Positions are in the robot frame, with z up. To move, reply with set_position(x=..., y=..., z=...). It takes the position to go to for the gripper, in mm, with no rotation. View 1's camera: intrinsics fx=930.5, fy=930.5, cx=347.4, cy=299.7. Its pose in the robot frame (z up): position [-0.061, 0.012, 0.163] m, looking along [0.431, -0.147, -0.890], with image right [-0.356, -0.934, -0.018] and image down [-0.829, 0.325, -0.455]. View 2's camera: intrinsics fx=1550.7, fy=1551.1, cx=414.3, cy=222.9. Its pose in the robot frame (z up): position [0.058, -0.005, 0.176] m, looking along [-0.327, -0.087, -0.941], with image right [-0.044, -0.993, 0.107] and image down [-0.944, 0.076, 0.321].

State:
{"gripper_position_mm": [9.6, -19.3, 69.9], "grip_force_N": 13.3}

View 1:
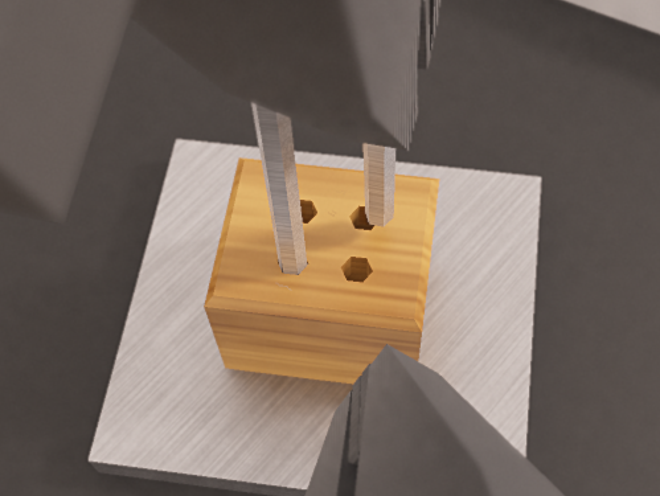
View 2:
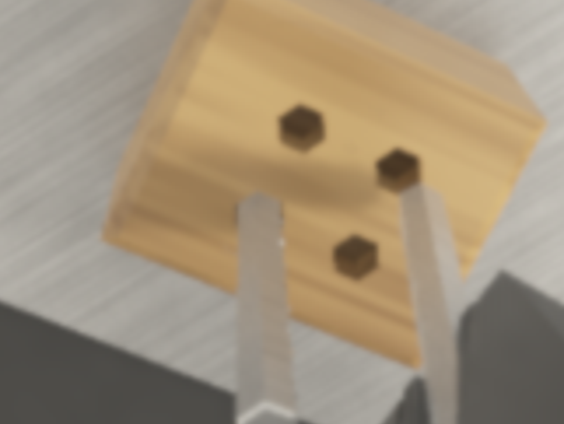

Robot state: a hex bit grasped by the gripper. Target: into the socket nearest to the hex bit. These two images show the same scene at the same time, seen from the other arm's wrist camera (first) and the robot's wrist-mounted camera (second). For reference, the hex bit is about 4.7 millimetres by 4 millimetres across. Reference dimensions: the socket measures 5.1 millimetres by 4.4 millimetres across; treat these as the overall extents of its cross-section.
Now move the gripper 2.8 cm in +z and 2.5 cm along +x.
set_position(x=34.6, y=-19.3, z=97.9)

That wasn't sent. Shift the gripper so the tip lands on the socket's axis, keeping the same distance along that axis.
set_position(x=11.9, y=-17.7, z=69.9)
